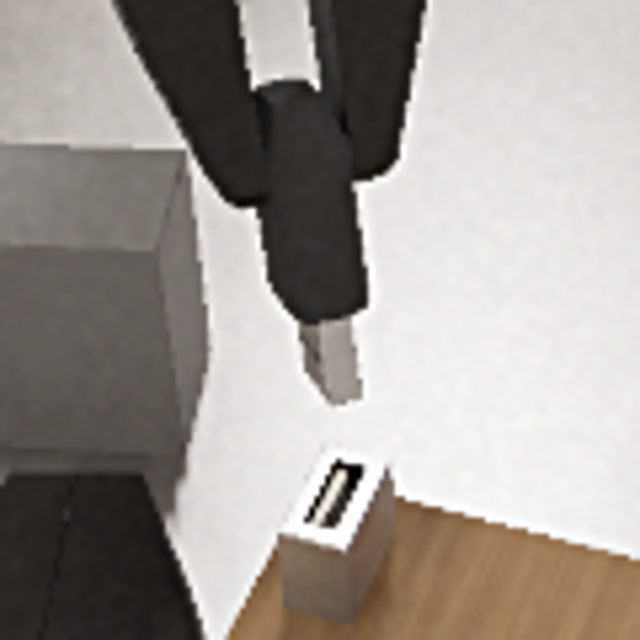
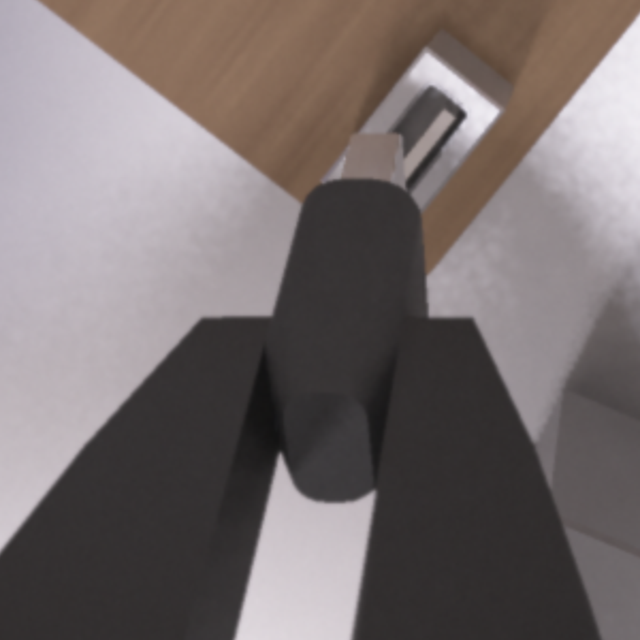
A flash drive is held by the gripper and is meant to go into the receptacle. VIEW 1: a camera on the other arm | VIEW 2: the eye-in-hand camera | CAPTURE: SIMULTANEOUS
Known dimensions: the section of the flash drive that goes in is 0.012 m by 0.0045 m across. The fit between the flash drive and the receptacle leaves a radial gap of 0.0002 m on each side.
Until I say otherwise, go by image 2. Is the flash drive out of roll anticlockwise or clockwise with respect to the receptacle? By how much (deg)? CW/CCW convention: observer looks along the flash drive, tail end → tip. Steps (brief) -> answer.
Across its tip, its midline runs from x=356, y=191 to x=406, y=191
Matched to the receptacle, that would run from x=360, y=177 to x=401, y=205
So it's rolled about 39° anticlockwise
=> 39° anticlockwise

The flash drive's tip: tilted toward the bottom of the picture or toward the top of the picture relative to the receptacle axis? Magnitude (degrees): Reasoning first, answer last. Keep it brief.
Tip at x=381, y=191
30 mm back along its center line: x=341, y=389
If it were straight, that would be at x=328, y=271
The difference has a component of 123.3 px toward the bottom of the picture
At about 12.72 px/mm, that's 123.3 / 12.72 = 9.7 mm
Its tail end leans asin(9.7 / 30) = 19° that way, so its tip points toward the top of the picture
=> 19° up

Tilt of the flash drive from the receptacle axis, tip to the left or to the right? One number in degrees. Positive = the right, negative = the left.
0

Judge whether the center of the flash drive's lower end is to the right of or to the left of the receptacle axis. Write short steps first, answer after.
Tip at x=381, y=191, receptacle at x=412, y=146
Gap along the axis ≈ 19.0 mm
Pushed straight in, it lands at x=406, y=153
Its miss has a component of 6.5 px to the left
Scale that way ≈ 10.02 px/mm
Offset = 6.5 / 10.02 = 0.6 mm
=> Left

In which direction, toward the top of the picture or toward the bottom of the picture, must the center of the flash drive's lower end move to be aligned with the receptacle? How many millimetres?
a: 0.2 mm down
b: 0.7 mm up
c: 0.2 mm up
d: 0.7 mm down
b

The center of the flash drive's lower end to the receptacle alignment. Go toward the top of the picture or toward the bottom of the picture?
Up

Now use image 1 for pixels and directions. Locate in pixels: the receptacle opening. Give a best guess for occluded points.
x=335, y=494

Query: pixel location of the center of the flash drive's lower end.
x=333, y=385

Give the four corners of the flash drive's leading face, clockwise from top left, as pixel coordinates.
x=303, y=372, x=337, y=363, x=364, y=400, x=329, y=409

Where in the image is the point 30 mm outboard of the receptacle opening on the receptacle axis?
x=327, y=324

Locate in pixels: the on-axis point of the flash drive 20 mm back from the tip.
x=310, y=235

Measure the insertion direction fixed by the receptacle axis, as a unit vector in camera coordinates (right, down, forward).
[0.02, 0.66, 0.75]

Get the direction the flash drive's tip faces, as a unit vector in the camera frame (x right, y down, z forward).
[0.13, 0.85, 0.51]

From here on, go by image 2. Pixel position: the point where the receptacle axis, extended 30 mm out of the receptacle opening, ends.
x=371, y=208

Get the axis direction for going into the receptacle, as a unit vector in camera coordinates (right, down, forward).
[-0.01, -0.30, 0.95]

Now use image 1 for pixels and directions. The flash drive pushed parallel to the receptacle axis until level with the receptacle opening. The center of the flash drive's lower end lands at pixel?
x=338, y=489

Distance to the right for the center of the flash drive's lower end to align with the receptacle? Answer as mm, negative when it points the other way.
-0.4

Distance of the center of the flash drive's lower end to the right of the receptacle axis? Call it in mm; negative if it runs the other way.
0.4
